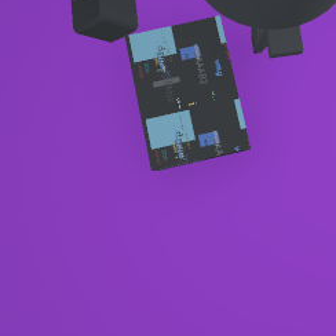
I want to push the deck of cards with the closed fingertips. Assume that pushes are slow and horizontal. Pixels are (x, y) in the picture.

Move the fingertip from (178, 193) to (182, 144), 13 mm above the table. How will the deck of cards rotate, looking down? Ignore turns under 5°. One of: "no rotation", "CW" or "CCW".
no rotation
